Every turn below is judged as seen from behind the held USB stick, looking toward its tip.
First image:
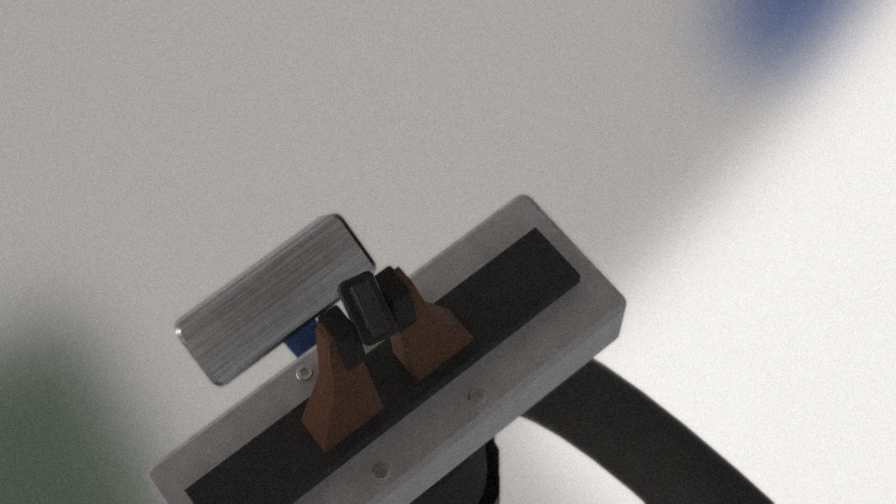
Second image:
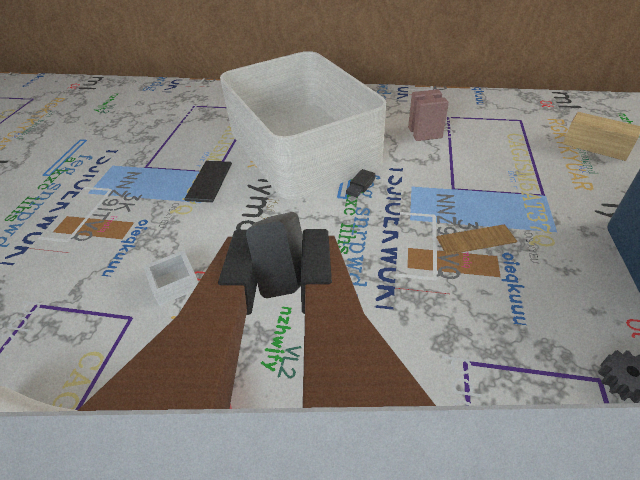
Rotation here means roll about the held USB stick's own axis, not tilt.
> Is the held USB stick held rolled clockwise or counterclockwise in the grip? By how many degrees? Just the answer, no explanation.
Counterclockwise, 12°

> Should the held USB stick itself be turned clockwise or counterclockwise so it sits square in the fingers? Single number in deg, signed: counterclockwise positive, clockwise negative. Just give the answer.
-12

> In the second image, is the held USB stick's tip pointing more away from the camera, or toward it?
Away
